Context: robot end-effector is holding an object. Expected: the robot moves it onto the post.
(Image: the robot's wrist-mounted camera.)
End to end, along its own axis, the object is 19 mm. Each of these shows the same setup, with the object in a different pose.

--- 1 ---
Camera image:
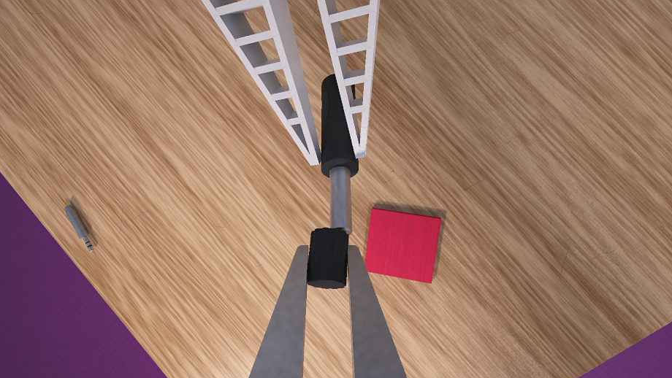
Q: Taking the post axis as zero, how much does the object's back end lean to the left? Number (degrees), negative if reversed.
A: 4

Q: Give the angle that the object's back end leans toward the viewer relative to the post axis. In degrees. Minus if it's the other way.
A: -4

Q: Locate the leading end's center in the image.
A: [329, 234]

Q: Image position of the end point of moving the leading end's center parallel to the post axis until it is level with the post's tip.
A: [329, 232]

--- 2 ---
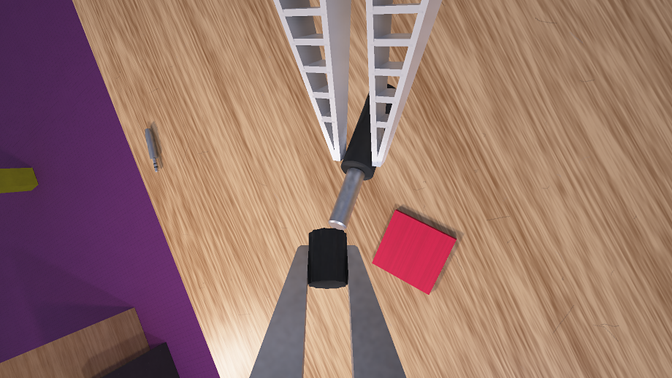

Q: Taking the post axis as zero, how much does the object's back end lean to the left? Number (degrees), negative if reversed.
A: -19

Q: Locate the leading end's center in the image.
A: [327, 234]

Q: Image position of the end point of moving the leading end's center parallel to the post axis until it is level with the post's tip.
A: [337, 207]
